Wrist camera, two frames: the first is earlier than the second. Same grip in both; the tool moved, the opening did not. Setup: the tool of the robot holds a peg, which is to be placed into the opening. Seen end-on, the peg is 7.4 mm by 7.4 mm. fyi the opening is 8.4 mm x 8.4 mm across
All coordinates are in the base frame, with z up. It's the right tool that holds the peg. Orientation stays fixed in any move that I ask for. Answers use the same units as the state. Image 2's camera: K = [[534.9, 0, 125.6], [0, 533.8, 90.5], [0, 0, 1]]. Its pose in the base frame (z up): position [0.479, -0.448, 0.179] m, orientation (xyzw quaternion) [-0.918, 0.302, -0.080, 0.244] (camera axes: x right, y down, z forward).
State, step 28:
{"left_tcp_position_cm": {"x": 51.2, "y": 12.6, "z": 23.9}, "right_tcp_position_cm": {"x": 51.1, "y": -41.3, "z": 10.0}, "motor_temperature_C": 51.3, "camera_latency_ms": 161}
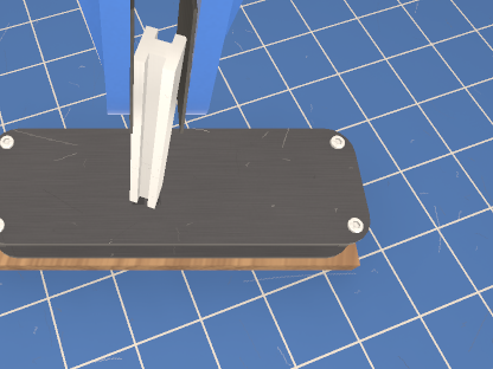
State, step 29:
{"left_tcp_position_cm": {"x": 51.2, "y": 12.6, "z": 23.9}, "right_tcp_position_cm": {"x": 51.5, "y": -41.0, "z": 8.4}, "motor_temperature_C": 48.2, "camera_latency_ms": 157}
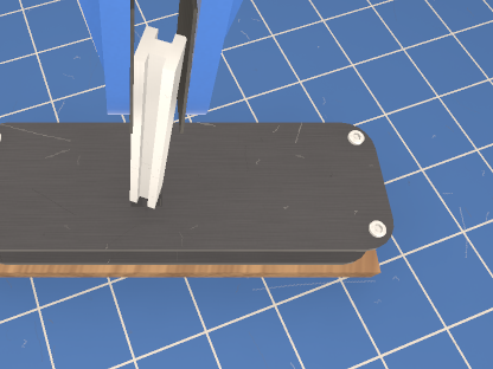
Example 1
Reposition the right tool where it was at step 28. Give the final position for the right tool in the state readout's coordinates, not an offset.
{"x": 51.1, "y": -41.3, "z": 10.0}

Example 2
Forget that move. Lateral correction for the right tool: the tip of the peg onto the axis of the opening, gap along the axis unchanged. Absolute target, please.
{"x": 51.6, "y": -40.9, "z": 8.4}

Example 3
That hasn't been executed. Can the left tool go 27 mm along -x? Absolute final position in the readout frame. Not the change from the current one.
{"x": 48.5, "y": 12.6, "z": 23.9}

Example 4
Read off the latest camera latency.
157 ms
